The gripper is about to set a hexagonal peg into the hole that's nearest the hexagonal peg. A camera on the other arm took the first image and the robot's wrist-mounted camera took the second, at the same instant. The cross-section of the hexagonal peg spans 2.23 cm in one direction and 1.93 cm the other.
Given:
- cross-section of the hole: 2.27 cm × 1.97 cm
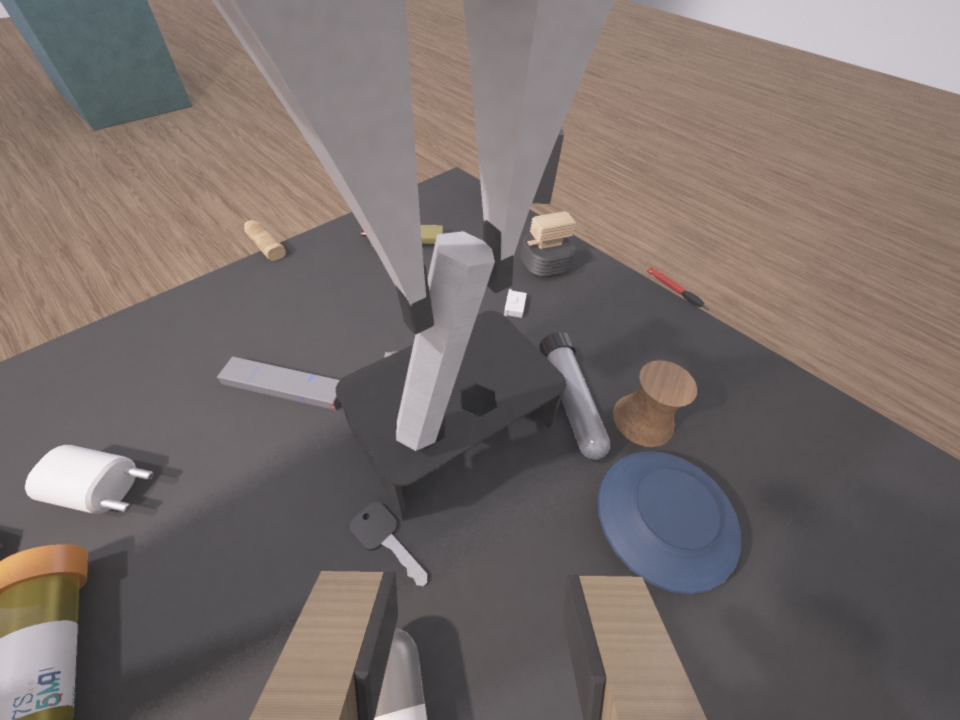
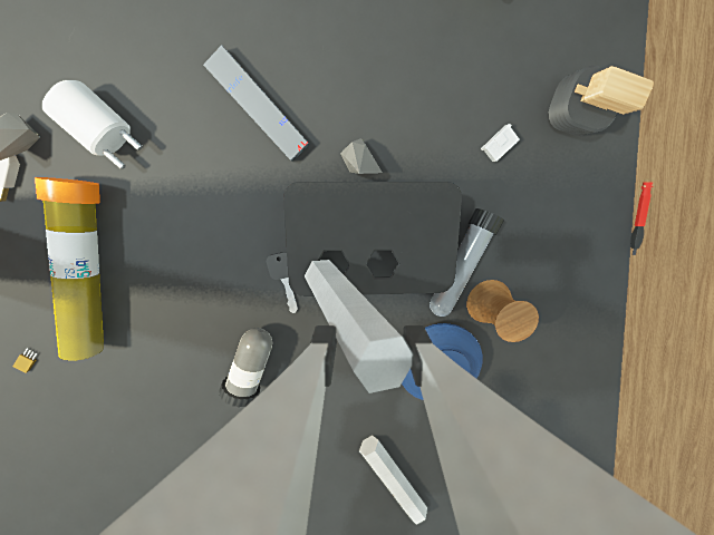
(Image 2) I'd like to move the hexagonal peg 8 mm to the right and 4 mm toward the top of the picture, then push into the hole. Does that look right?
No. Swing the hexagonal peg's back end 14° to the left, pivoting on its tip. Then make that move, and slide it straight in.

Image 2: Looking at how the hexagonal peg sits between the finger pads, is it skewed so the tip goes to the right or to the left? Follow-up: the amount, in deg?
left, 18°
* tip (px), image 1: [415, 432]
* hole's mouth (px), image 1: [425, 428]
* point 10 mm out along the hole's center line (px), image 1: [425, 418]
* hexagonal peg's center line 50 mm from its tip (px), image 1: [434, 364]
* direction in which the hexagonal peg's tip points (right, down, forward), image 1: [-0.26, 0.69, 0.67]
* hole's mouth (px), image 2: [332, 265]
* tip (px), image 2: [321, 274]
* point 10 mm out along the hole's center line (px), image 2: [332, 268]
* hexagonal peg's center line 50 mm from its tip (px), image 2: [340, 301]
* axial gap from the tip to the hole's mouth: 10 mm
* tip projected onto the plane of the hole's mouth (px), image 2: [321, 270]
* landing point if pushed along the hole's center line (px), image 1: [416, 441]
